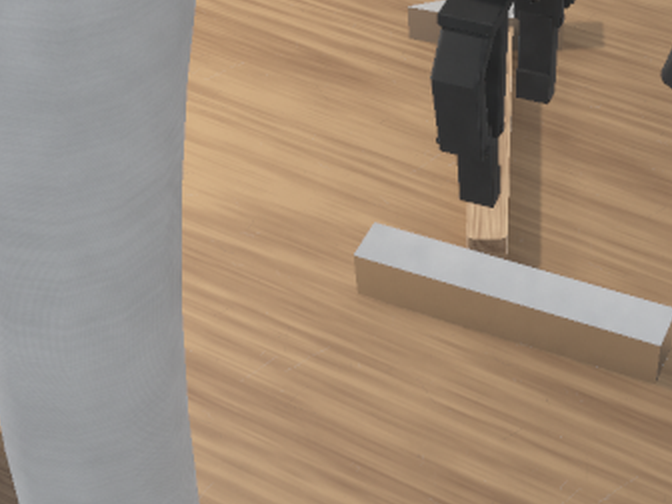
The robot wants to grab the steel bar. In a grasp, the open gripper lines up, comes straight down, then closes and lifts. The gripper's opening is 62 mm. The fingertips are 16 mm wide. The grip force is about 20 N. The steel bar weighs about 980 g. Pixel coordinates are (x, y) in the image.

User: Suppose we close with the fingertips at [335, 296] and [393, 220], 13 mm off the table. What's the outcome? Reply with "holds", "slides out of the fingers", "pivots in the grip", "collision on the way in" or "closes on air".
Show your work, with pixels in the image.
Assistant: Way in: clear.
The fingers overlap it by 16 mm from their tips.
Width at the pads: 26 mm
Once gripped, the pads press on it head-on.
Weight: about 980 g
Center of mass: [510, 300], 81 mm horizontally from the middle of where it's gripped
That's more twist than the pads can resist.
Answer: pivots in the grip
